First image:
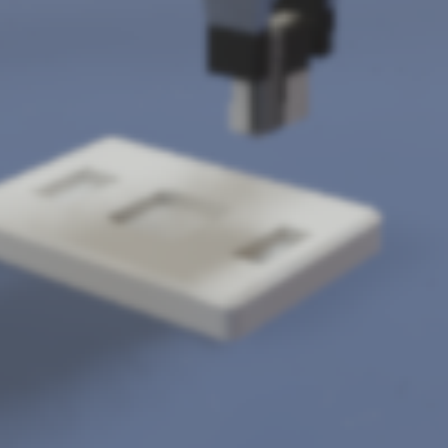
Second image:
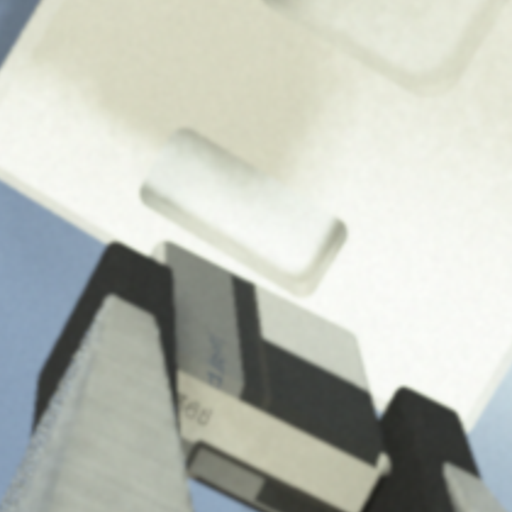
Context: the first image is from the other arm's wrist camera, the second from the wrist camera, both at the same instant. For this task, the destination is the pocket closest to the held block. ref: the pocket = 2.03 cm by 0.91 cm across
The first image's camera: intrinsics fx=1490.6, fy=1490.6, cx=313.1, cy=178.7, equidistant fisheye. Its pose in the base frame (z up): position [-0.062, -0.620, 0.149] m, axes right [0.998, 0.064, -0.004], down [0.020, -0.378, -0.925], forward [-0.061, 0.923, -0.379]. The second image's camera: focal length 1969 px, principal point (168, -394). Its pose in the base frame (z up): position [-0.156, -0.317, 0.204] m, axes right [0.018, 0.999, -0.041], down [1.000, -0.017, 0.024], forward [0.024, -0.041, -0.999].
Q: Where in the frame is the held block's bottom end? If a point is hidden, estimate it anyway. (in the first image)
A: (270, 125)

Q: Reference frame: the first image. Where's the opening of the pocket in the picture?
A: (272, 244)

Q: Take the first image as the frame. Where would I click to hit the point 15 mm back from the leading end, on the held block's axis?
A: (272, 58)

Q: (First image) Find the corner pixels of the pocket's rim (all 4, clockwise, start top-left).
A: (228, 255), (283, 224), (315, 233), (261, 265)

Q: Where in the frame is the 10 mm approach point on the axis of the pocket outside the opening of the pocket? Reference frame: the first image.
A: (271, 203)

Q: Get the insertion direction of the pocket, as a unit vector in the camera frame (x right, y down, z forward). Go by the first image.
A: [0.00, 0.93, 0.38]

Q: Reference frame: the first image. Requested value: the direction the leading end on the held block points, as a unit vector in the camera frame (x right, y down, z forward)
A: [-0.04, 0.94, 0.33]

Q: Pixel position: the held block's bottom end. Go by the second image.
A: (238, 323)

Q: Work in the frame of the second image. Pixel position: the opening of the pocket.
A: (243, 213)

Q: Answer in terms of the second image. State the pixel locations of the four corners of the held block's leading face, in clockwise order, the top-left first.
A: (164, 244), (348, 336), (313, 402), (129, 310)

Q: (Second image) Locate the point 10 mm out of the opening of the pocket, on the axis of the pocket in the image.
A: (243, 248)

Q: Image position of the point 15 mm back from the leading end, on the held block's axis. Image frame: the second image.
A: (248, 406)

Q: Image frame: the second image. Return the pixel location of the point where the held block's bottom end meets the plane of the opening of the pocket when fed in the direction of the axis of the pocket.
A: (240, 212)

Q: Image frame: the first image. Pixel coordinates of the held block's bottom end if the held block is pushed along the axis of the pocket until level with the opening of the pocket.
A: (272, 244)

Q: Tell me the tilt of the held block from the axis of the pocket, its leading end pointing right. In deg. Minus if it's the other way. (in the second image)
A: -3.2

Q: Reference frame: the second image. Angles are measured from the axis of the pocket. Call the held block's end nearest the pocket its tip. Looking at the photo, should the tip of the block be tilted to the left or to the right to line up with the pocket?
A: To the right.

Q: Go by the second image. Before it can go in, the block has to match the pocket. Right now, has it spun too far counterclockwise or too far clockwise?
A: counterclockwise

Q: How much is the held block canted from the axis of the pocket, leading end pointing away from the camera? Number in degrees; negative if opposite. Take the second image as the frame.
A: -2.3

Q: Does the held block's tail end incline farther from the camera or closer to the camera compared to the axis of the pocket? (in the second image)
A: farther

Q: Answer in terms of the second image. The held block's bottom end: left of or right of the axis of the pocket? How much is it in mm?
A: 0.3 mm left

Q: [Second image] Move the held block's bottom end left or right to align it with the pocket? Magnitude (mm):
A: 0.3 mm right

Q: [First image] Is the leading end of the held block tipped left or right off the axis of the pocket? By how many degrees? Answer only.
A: 2.6° left

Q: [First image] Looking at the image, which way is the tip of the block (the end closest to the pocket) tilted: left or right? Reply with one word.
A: left
